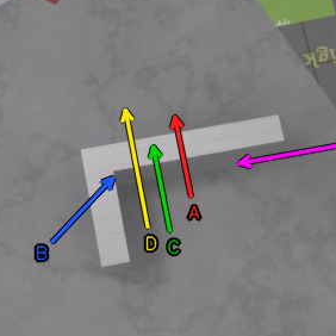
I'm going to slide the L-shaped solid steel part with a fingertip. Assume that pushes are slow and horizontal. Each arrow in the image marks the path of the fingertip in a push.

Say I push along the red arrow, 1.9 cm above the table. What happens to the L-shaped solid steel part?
It slides, and turns counterclockwise by about 30° (seen from above).
